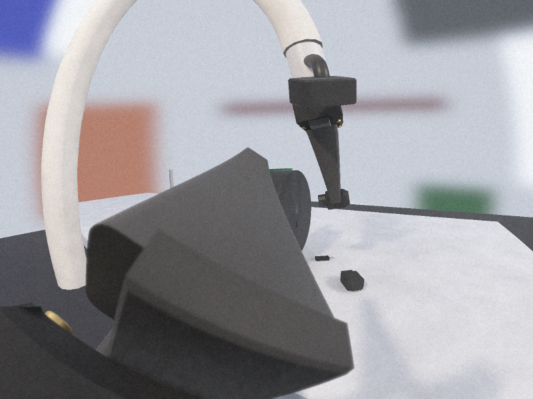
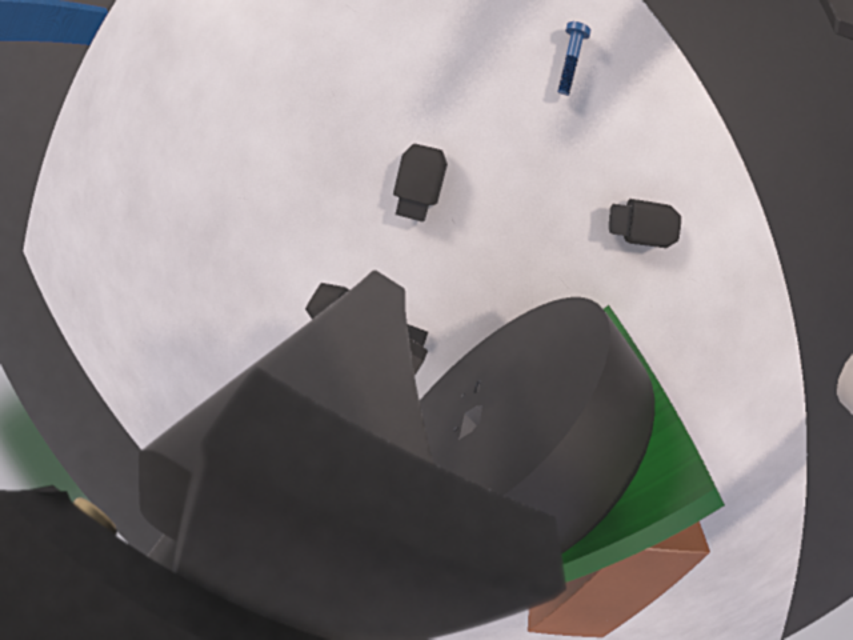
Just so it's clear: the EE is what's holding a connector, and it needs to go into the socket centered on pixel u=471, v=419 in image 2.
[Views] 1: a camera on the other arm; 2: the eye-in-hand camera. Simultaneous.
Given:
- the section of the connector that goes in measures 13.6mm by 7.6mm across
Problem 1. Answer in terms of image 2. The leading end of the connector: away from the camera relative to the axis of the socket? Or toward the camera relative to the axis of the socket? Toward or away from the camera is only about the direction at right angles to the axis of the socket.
toward
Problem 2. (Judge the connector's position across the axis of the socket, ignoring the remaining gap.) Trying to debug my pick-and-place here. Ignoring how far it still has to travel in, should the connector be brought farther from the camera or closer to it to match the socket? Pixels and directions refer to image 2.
Farther
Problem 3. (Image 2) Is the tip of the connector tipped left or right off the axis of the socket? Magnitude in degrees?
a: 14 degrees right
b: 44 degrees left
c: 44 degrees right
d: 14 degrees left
a
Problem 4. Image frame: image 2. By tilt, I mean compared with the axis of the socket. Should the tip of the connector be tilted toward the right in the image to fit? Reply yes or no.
no
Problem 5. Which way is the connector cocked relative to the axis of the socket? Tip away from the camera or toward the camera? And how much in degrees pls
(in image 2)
away, 3 degrees
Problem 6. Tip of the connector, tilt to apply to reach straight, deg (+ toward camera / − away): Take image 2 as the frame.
3°
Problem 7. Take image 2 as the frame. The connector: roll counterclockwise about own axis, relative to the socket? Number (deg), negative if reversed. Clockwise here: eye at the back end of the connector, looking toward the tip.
29
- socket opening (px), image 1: [296, 207]
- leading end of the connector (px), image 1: [318, 201]
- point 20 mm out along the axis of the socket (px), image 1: [312, 208]
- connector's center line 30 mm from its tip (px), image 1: [345, 197]
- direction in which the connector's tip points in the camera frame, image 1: [-0.93, 0.15, 0.34]
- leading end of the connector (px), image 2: [418, 359]
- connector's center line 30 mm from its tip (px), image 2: [327, 303]
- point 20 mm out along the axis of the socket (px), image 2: [430, 379]
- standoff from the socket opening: 29.8 mm
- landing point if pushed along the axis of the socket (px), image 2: [485, 426]
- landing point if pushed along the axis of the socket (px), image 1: [294, 200]
